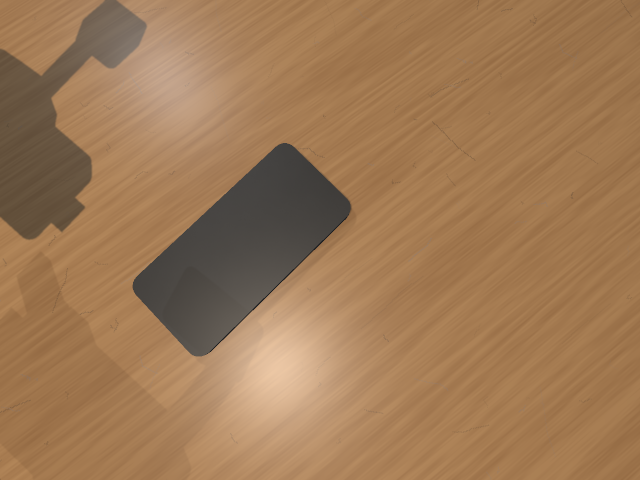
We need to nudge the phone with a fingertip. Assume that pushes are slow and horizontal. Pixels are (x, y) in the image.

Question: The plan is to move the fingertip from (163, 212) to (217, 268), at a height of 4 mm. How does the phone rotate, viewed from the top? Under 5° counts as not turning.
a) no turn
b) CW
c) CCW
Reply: c
